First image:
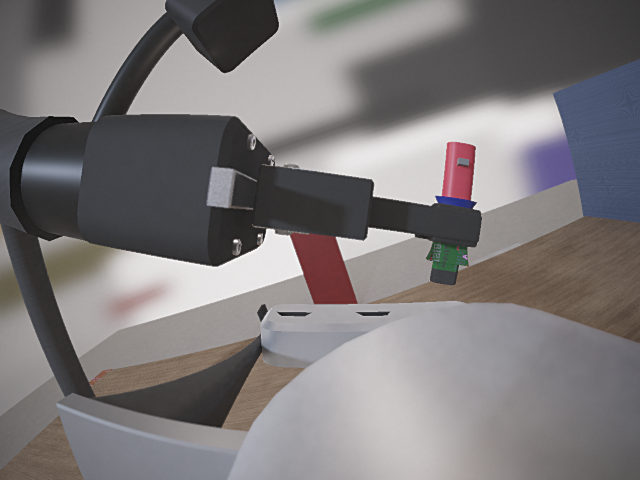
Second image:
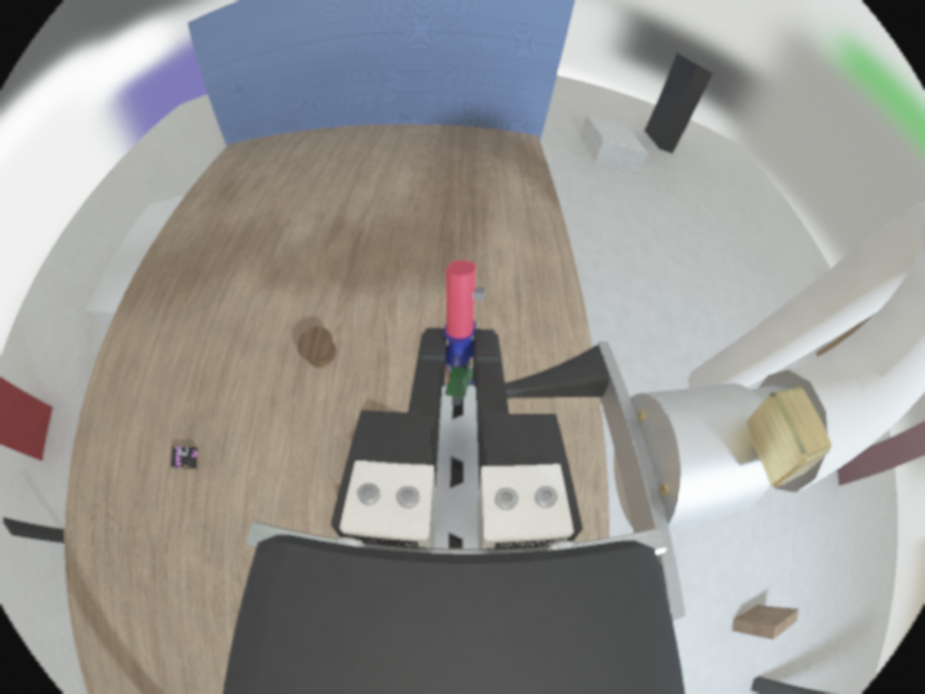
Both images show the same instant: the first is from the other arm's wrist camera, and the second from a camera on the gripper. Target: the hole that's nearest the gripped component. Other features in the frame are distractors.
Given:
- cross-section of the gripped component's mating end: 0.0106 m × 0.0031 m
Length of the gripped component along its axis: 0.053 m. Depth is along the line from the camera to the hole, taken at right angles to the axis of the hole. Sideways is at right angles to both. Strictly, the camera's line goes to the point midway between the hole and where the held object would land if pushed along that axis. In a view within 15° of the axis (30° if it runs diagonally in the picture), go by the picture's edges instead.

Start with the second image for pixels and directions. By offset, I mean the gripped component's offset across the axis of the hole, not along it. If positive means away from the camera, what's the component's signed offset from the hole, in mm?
-3.4 mm
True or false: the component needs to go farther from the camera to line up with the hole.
True
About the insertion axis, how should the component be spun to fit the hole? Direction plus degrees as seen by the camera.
CCW 11.4°
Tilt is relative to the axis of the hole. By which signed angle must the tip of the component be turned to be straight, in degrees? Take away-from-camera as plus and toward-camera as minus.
+7.8°
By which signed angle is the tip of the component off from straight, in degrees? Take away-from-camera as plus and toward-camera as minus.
-7.8°
